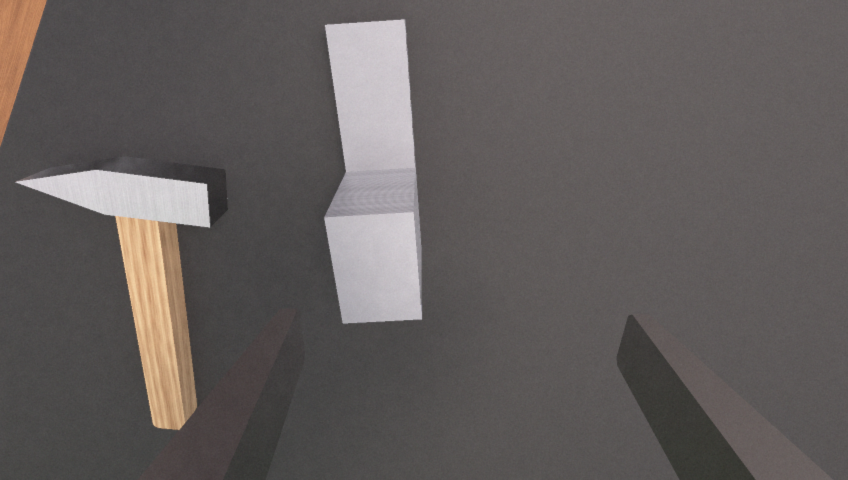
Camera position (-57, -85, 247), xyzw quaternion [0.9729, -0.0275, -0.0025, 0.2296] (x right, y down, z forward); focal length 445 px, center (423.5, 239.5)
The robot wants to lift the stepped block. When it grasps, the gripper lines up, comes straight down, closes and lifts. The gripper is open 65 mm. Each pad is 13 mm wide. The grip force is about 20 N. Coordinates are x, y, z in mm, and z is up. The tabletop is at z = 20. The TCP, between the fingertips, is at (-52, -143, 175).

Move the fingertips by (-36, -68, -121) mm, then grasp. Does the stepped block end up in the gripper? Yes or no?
No
